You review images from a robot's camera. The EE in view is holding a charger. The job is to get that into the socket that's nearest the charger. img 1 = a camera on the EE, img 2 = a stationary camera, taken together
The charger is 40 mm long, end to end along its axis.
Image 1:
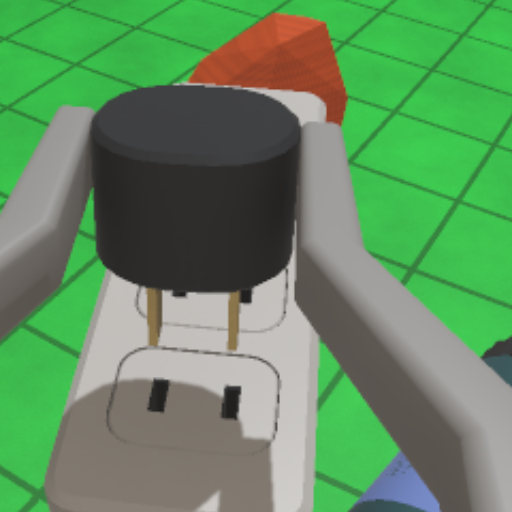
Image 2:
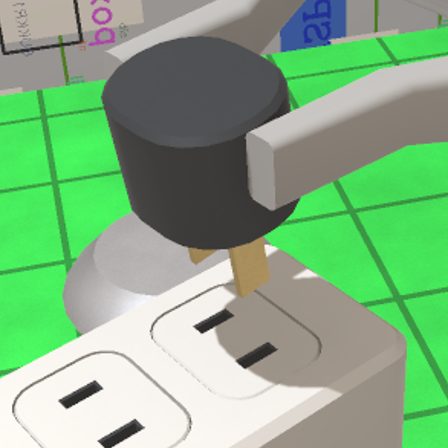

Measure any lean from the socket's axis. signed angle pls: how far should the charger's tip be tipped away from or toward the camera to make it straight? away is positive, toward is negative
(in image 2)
-5°
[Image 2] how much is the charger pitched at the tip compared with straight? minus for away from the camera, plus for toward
-5°
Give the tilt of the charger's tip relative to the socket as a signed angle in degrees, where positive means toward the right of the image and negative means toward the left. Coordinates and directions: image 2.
+5°
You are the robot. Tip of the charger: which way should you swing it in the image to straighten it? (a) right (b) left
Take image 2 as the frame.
b
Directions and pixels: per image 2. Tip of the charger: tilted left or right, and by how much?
Right by 5°
